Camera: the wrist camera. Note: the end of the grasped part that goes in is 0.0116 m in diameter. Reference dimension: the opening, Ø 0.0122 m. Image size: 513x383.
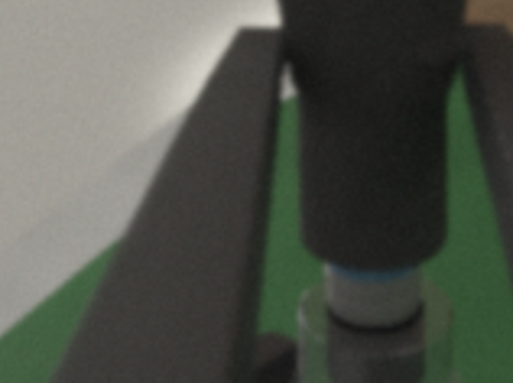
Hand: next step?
It's lined up and straight, so guide it straight in.

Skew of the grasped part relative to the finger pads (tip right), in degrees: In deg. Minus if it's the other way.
0
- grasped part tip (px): (373, 298)
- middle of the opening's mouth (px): (375, 306)
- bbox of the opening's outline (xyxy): [325, 279, 425, 336]
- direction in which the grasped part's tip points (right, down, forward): [0.02, 0.97, 0.25]
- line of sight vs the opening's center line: 57°
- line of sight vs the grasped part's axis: 58°
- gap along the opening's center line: 1.1 mm
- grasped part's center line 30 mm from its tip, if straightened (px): (372, 68)
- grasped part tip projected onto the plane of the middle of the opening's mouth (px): (373, 306)
